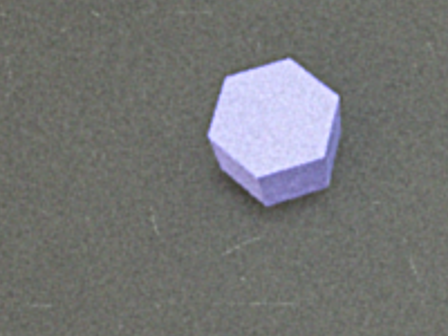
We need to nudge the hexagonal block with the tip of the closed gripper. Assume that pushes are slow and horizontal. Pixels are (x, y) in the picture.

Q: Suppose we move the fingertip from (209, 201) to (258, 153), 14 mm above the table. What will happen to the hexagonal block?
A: It slides along with almost no turn.
